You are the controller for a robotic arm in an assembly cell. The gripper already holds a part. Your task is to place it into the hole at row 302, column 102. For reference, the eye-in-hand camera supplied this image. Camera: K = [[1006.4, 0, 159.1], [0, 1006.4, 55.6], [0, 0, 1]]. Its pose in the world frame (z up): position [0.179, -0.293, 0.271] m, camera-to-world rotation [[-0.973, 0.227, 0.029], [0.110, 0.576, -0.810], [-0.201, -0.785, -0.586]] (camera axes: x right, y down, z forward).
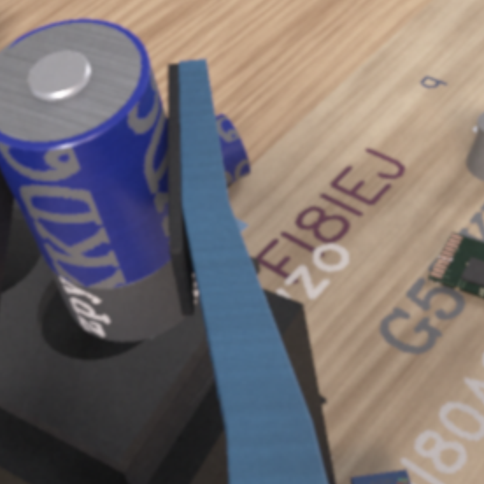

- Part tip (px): (136, 276)
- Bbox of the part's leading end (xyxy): [64, 216, 208, 342]
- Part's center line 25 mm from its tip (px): (102, 187)
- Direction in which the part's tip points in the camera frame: [0.20, 0.71, 0.68]
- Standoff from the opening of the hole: 17.7 mm
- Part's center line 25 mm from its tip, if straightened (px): (102, 174)
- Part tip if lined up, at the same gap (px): (80, 241)

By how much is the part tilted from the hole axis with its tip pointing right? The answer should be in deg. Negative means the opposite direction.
2

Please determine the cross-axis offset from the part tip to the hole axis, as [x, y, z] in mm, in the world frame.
[9.5, -11.4, 0.0]

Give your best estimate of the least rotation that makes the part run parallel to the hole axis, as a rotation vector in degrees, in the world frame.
[7, -1, 0]

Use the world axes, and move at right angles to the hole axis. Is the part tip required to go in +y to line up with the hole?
No

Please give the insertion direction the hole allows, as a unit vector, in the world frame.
[0.00, 0.00, -1.00]

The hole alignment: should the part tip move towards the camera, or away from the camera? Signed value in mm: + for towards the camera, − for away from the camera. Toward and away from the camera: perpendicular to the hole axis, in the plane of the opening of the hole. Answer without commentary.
-12.9

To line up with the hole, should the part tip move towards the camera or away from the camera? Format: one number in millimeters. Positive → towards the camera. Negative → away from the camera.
-12.9

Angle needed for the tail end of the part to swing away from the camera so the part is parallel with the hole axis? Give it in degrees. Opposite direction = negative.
6

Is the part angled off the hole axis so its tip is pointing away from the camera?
Yes
